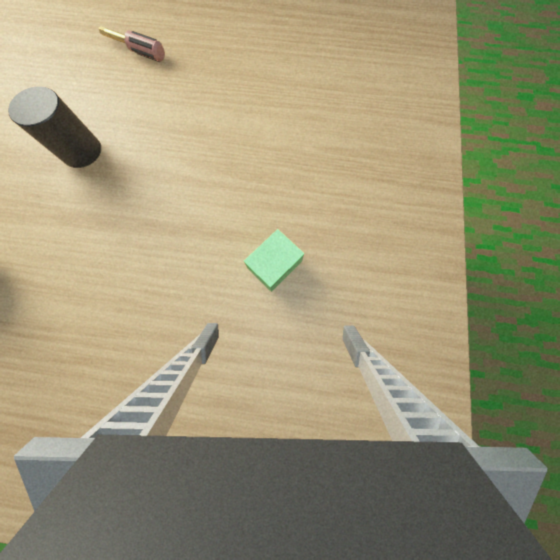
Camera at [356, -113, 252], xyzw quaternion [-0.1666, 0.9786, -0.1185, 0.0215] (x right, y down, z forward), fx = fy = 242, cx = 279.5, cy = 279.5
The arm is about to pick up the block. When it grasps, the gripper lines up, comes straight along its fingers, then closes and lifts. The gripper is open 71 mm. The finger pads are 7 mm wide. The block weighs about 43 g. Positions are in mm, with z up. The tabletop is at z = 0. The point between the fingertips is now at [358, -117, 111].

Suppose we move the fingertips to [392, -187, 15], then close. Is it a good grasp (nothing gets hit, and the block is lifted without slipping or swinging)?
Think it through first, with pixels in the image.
Open fingertips: [237, 257] and [306, 258]
Their height above the table: 15 mm
Way in: clear.
The fingers overlap it by 15 mm from their tips.
Width at the pads: 59 mm
Once gripped, the pads press on it head-on.
Weight: about 43 g
Center of mass: [274, 261]
The pads can hold that.
Answer: Yes.

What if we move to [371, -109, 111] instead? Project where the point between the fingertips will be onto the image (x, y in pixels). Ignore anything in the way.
[254, 338]

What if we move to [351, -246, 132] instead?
[361, 128]
